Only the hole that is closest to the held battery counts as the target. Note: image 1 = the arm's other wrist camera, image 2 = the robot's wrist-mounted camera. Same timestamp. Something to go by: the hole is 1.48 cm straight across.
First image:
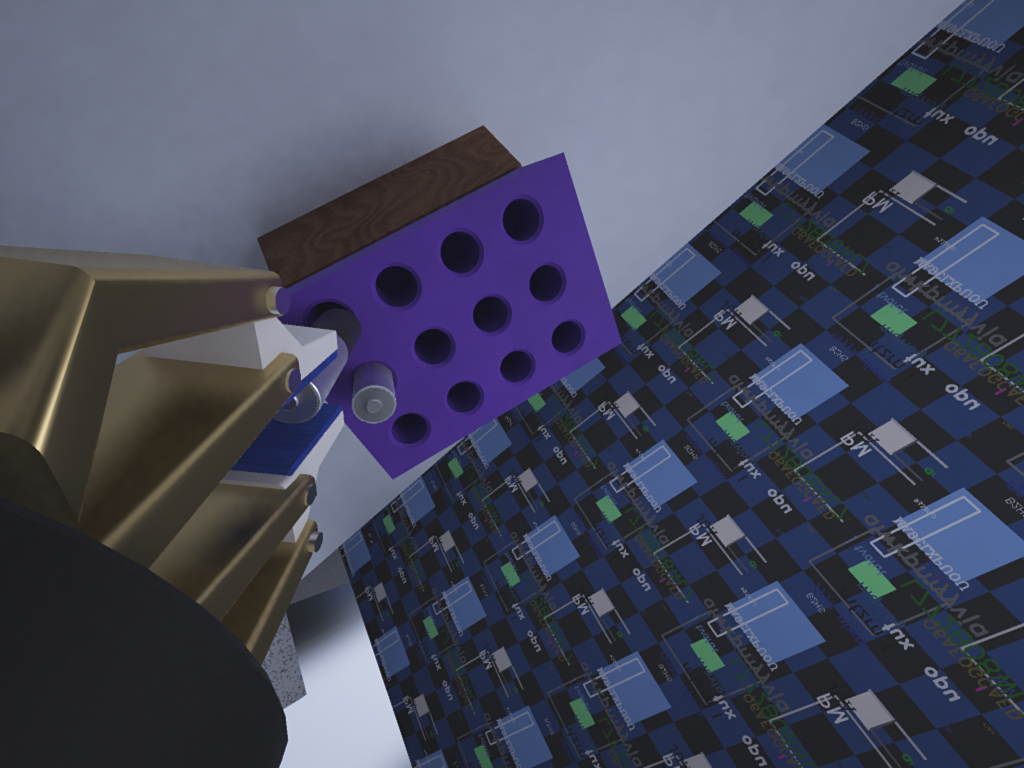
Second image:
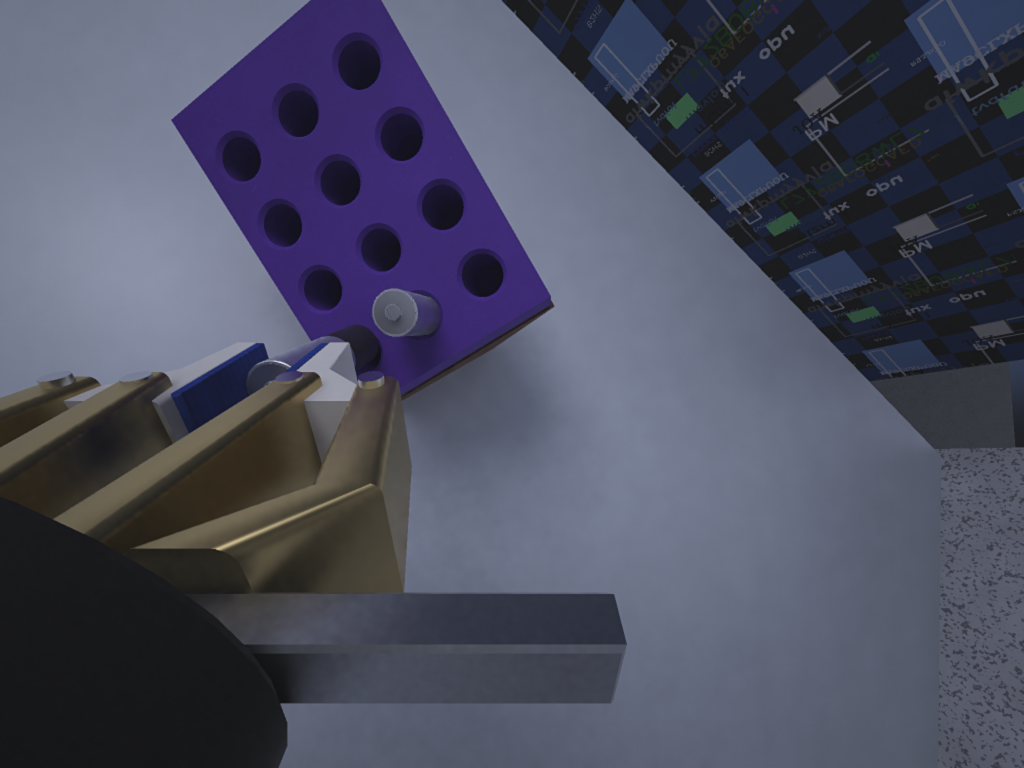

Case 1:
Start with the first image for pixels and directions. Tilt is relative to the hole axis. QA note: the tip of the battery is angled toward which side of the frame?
Right
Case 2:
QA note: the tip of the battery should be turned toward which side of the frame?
Left
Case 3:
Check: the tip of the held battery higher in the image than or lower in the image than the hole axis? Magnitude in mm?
1.3 mm lower
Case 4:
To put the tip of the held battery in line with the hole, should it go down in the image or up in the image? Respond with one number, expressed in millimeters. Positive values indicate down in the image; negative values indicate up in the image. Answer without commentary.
-1.3
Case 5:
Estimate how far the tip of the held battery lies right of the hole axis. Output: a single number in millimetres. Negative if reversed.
3.2
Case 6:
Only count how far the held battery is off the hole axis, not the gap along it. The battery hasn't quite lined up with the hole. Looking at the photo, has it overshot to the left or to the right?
It has overshot to the right.
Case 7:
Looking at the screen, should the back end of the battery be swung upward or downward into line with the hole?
upward
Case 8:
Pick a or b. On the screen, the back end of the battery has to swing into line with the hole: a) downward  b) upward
b
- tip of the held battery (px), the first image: (340, 327)
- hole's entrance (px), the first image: (330, 323)
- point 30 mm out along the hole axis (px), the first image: (321, 348)
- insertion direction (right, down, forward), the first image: [-0.33, -0.38, 0.87]
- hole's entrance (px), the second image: (360, 353)
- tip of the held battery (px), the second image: (359, 344)
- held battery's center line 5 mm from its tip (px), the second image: (353, 347)
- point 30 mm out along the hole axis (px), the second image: (308, 359)
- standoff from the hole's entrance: 2.4 mm
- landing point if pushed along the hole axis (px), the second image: (362, 343)
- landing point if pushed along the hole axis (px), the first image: (341, 326)
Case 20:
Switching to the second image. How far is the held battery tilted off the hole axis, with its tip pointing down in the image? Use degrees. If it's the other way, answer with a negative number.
-11
